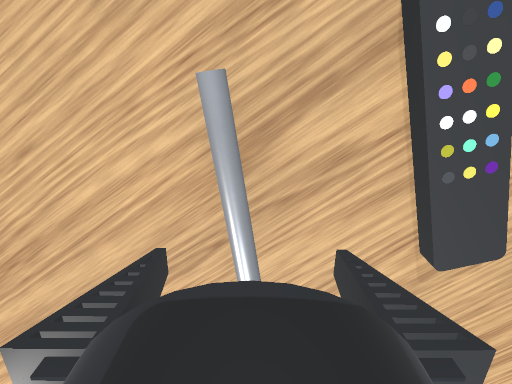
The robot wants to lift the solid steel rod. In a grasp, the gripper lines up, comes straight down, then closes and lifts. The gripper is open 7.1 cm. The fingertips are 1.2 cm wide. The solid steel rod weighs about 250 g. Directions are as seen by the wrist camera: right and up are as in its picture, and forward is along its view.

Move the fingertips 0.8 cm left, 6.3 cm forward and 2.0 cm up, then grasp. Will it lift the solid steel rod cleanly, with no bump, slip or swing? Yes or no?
Yes

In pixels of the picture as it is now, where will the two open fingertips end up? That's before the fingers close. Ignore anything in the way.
(183, 206) and (295, 207)

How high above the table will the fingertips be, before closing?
0.6 cm

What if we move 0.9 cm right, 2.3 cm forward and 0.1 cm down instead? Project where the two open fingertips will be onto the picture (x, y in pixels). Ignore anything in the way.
(198, 251) and (340, 252)

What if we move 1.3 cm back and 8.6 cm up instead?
(156, 40) and (343, 43)
